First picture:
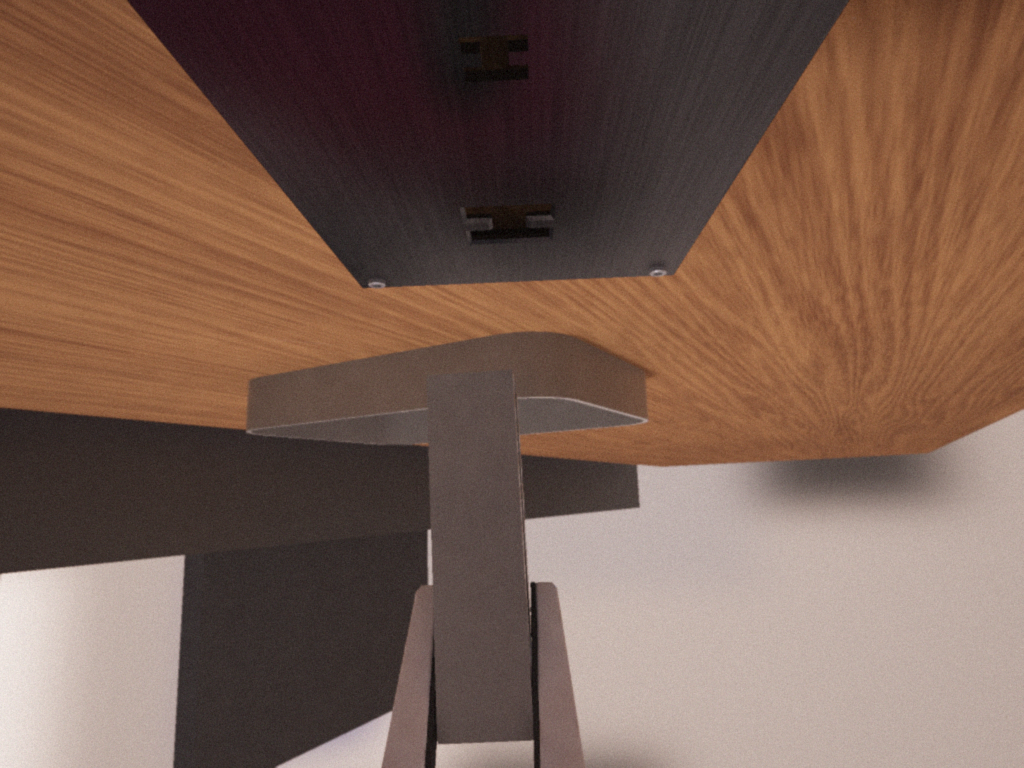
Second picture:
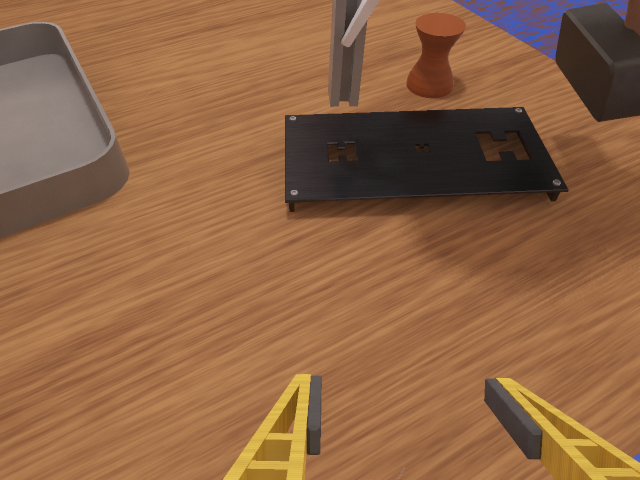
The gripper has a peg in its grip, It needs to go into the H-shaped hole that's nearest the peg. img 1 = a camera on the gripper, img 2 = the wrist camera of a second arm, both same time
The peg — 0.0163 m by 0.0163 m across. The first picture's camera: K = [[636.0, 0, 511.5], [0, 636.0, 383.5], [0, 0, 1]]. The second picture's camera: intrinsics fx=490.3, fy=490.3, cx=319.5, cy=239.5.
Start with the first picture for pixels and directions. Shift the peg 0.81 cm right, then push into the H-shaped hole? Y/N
No. Tilt the peg's back end 2 deg farther from the camera, pivoting on its tip. Then make that move, and slide it straight in.
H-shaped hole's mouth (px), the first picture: [509, 225]
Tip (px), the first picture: [474, 381]
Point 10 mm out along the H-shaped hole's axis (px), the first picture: [510, 270]
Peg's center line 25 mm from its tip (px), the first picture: [480, 508]
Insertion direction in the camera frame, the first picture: [-0.03, -0.98, 0.17]
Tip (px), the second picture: [342, 98]
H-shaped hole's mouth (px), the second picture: [341, 151]
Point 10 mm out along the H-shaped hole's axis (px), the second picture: [342, 138]
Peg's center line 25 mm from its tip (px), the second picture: [345, 59]
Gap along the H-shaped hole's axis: 3.31 cm
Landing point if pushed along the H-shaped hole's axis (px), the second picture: [341, 143]
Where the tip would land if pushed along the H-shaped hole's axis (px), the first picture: [470, 226]
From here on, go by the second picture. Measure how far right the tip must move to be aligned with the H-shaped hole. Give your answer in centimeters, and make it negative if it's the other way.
0.05
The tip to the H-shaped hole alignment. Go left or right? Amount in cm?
0.05 cm right
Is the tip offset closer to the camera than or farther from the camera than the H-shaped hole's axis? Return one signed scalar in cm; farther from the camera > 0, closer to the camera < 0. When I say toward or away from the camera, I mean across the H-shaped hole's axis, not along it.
0.81
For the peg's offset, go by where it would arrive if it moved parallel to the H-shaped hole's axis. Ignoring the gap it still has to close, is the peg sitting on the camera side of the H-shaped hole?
No
